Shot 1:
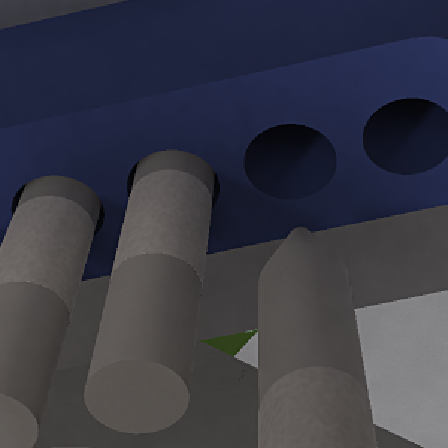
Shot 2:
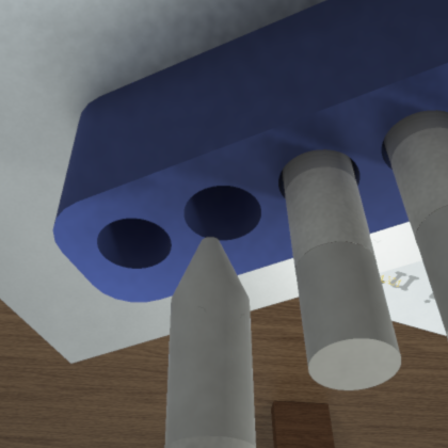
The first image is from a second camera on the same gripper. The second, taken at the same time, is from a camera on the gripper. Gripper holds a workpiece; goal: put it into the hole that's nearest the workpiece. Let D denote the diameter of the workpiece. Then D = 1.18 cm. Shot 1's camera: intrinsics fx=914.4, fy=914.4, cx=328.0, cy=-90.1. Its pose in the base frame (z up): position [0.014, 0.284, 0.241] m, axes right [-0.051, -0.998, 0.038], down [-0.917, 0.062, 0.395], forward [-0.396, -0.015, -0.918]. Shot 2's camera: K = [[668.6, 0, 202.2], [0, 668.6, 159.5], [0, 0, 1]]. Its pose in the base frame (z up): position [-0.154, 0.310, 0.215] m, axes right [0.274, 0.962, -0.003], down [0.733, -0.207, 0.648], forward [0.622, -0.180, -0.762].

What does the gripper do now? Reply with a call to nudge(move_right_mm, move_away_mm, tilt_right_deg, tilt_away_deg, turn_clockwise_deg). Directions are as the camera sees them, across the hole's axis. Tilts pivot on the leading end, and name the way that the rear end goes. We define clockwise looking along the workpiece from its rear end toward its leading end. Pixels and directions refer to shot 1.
nudge(-1.3, -4.4, -2, 9, 0)
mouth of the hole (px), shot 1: (290, 162)
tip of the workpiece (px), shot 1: (300, 236)
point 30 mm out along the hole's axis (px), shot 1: (290, 328)
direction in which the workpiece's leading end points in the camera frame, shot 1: [-0.08, -0.24, 0.97]
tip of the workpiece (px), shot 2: (210, 242)
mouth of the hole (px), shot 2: (222, 214)
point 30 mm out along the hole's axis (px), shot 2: (226, 364)
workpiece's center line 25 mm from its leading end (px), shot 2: (210, 397)
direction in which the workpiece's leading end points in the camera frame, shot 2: [0.01, -0.77, 0.64]
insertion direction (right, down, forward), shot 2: [0.00, -0.65, 0.76]
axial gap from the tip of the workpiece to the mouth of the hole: 10 mm
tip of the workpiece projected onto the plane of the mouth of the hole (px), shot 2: (209, 197)
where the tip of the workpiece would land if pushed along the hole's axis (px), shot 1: (299, 186)
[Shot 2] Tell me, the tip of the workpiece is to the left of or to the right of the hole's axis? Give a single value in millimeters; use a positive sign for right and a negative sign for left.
-2
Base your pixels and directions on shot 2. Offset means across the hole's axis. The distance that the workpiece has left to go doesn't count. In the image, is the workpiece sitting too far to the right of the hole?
No
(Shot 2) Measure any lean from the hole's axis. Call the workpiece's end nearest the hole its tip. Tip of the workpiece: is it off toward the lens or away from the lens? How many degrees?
Toward the lens, 10°
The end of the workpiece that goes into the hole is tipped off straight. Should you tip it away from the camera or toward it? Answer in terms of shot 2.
away
